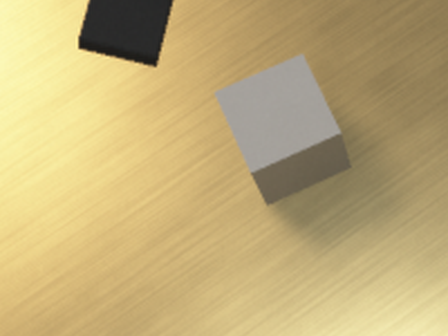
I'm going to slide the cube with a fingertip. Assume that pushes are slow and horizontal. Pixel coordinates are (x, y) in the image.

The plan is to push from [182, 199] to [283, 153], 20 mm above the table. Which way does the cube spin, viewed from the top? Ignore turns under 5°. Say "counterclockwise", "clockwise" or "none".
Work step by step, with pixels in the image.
In the image, it goes mostly right.
The center of mass is at [284, 130]. Projected to the push's height, it's at [282, 126].
The push's line passes below the center of mass.
Pushing right, below the center of mass, turns it counterclockwise.
Answer: counterclockwise
